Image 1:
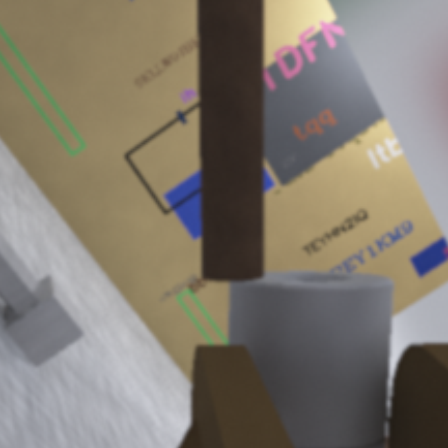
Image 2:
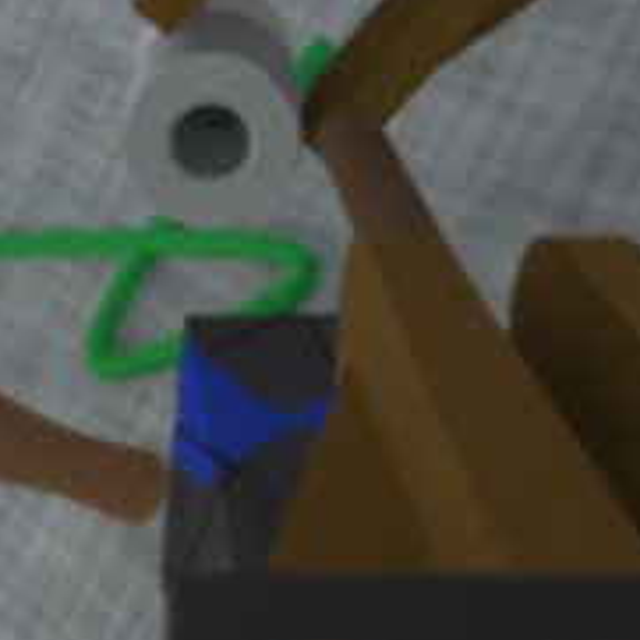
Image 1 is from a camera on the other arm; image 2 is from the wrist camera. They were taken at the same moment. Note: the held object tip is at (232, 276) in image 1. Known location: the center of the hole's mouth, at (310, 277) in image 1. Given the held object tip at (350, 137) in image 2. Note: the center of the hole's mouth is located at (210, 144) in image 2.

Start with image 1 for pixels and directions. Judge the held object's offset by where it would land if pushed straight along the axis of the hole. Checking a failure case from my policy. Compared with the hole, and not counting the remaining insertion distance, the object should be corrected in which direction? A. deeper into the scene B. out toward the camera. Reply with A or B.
A
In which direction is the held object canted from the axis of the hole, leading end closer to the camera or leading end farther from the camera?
Farther
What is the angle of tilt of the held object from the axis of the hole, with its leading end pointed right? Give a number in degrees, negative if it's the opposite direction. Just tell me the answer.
1.2
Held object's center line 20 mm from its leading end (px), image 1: (231, 76)
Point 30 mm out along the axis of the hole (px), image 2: (200, 257)
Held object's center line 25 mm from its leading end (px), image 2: (389, 218)
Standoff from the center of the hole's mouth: 1.1 mm
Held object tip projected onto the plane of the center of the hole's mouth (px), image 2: (349, 134)
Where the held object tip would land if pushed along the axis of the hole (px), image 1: (232, 286)
